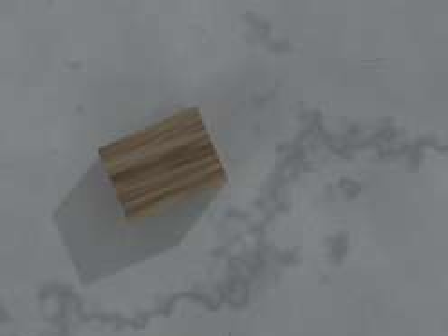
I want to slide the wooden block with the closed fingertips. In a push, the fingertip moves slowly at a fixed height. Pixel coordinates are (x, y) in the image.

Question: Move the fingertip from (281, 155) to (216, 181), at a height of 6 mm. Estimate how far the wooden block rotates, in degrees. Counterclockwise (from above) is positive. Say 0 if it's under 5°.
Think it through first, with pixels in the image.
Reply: In the image, it goes mostly left.
The center of mass is at (164, 165).
The push's line passes below the center of mass.
Pushing left, below the center of mass, turns it clockwise.
Answer: -22
